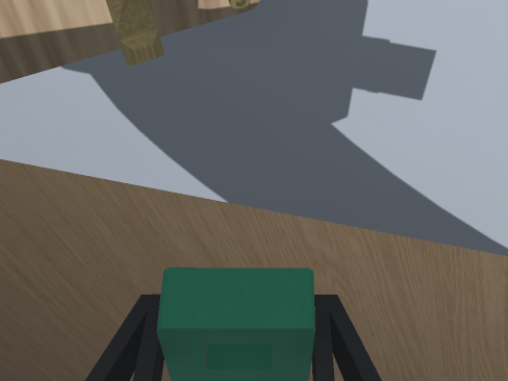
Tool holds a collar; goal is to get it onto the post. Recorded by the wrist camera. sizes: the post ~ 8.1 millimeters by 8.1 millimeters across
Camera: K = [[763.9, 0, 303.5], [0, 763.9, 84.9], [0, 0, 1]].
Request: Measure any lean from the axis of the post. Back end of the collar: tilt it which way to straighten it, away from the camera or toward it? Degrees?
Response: Away from the camera, 2°
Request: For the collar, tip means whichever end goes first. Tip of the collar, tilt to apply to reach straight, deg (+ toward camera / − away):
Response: 2°
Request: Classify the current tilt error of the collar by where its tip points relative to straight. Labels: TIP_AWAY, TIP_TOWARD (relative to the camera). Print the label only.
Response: TIP_AWAY
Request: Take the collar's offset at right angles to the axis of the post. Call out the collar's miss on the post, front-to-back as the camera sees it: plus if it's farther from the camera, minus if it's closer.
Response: +4.2 mm
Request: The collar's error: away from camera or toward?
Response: Away from the camera.
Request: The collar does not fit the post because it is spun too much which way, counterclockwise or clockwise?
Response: clockwise
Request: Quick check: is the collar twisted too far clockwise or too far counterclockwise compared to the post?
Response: clockwise
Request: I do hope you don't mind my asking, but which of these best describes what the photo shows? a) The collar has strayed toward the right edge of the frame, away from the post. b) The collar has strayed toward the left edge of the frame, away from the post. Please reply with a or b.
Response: a
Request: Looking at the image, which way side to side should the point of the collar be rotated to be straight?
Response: Left
